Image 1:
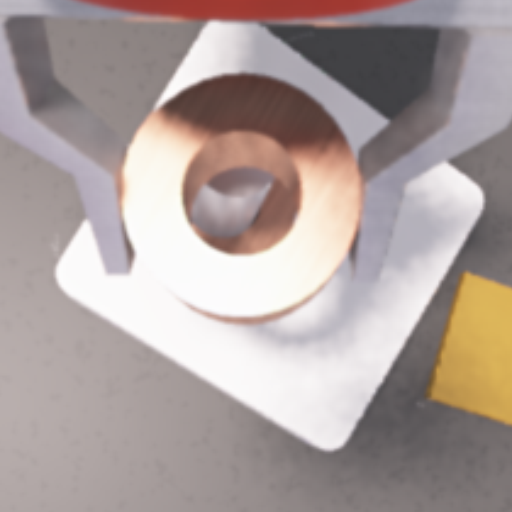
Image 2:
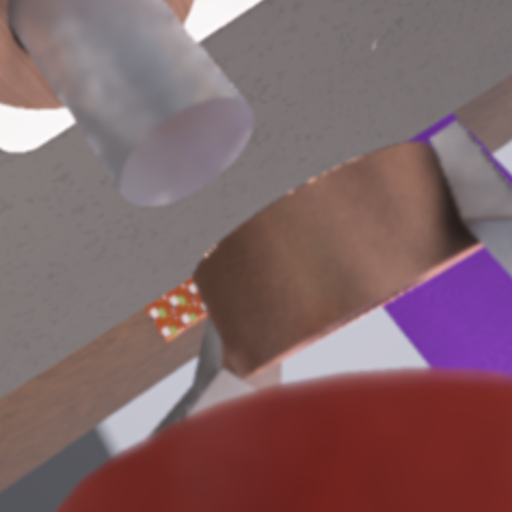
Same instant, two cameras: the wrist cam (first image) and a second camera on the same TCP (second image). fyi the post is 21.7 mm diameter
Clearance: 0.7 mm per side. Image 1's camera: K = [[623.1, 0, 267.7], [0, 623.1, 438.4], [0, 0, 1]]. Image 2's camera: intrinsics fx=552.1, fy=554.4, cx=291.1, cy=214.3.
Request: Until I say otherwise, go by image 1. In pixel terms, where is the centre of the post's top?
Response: [235, 150]

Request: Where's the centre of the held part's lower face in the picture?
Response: [244, 221]

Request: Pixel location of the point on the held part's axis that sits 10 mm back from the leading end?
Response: [242, 206]

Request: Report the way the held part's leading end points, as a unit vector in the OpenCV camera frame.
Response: [0.00, -0.06, 1.00]

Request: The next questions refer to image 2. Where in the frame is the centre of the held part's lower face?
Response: [313, 219]

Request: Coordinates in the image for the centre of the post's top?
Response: [190, 155]

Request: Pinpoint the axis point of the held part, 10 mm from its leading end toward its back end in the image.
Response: [343, 272]

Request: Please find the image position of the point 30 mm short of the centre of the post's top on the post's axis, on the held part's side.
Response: [318, 328]

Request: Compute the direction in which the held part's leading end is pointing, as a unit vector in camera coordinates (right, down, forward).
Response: [-0.48, -0.85, 0.24]

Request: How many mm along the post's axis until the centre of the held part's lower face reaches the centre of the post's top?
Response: 13.3 mm

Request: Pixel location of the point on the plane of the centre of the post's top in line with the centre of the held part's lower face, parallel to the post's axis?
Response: [267, 161]

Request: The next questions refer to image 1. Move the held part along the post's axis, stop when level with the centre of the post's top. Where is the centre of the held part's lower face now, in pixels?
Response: [237, 237]

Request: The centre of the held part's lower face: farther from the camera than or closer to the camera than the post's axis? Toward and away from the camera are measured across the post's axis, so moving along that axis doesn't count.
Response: Closer

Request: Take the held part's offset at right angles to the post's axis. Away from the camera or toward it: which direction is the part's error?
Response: Toward the camera.

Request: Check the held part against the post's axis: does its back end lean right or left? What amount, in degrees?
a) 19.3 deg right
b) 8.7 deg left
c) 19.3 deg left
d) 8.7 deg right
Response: b

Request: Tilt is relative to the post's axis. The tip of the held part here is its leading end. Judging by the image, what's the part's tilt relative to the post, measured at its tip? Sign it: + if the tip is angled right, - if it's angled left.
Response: 8.7°

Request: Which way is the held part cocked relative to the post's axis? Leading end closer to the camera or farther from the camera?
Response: Farther

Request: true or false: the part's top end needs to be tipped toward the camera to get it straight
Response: false

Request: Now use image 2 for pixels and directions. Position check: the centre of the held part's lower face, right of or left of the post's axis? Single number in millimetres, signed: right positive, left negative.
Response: +8.9

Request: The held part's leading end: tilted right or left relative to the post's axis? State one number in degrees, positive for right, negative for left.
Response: +8.4

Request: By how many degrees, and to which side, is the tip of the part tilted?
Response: 8.4° to the right
